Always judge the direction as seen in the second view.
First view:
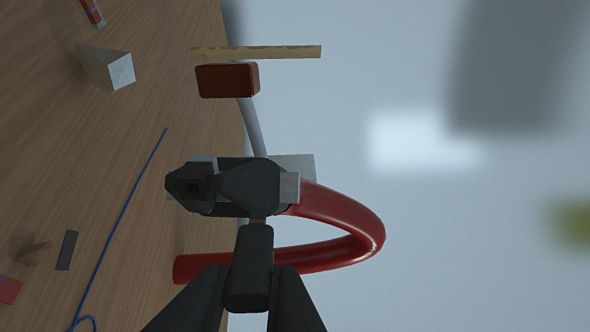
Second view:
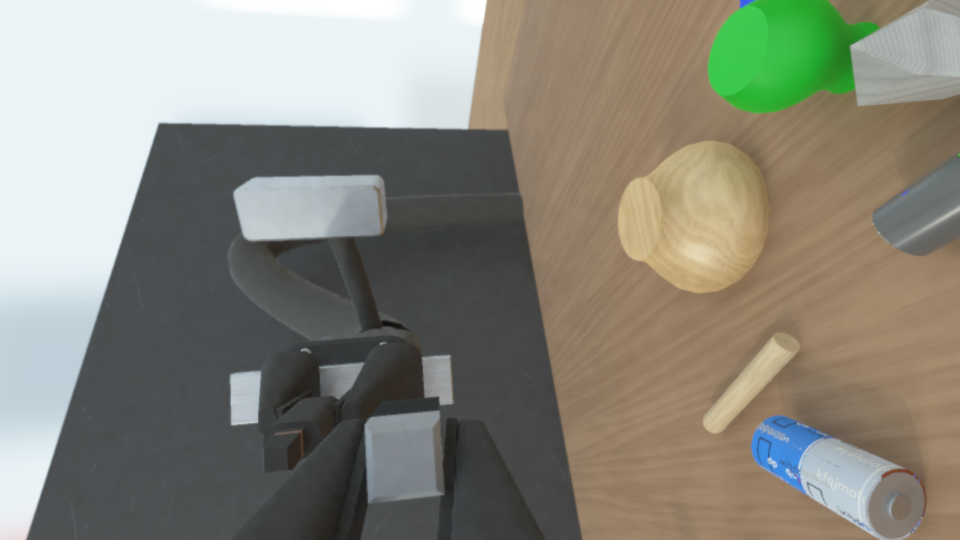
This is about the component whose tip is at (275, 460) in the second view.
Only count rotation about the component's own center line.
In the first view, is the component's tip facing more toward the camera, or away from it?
away
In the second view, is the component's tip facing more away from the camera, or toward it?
toward
